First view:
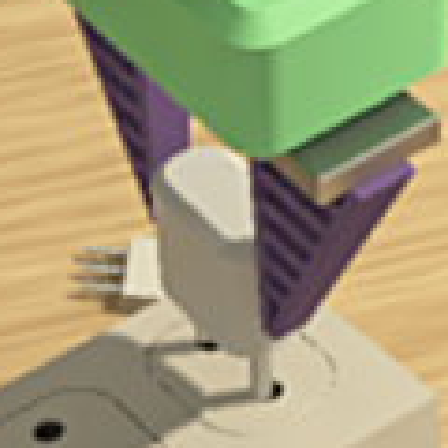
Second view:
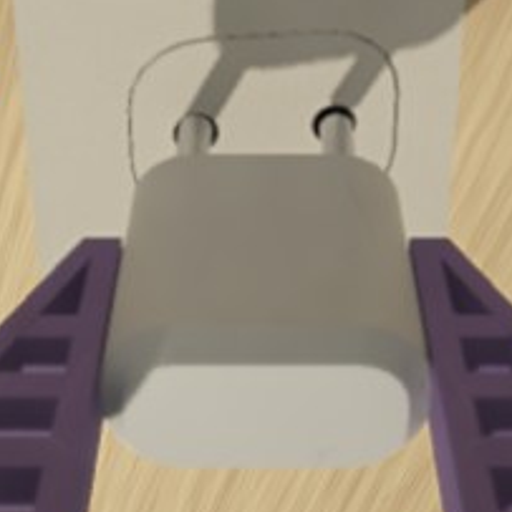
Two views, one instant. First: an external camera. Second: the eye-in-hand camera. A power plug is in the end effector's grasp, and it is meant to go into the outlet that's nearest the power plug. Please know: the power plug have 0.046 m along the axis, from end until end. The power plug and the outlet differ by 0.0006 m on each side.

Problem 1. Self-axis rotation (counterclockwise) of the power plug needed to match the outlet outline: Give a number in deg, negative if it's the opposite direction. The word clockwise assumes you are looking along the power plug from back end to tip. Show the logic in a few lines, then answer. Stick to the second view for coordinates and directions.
Across its tip, its midline runs from (180, 126) to (351, 126)
Matched to the outlet, that would run from (180, 126) to (351, 126)
So it's rolled about 0°
Final answer: 0
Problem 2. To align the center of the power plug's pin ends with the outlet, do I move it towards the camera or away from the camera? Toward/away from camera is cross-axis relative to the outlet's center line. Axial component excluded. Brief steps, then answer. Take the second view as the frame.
The second view: tip at (265, 126), outlet at (265, 128)
The first view: tip at (233, 363), outlet at (239, 365)
Let g be the gap along the axis, d the offset away from the second view's camera, and s the offset to the right in the second view
s ≈ 0.1 mm
In the second view it looks -0.3 mm out along the axis: 0.58 g + 0.81 d = -0.3
In the first view it looks -1.1 mm across the axis (right is positive): 0.77 d - 0.64 s = -1.1
Solving: g = 1.4 mm, d = -1.3 mm
Final answer: Away
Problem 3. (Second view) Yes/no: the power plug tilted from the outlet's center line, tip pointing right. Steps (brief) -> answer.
Tip at (265, 126)
30 mm back along its center line: (265, 290)
If it were straight, that would be at (297, 288)
The difference has a component of 31.8 px left
At about 9.23 px/mm, that's 31.8 / 9.23 = 3.4 mm
Its back end leans asin(3.4 / 30) = 7° that way, so its tip points right
Final answer: Yes
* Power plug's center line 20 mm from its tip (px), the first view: (229, 293)
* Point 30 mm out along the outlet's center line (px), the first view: (223, 248)
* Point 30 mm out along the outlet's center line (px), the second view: (297, 288)
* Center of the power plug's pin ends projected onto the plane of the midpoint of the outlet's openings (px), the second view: (264, 120)
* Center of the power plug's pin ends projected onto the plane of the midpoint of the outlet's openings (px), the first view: (233, 369)
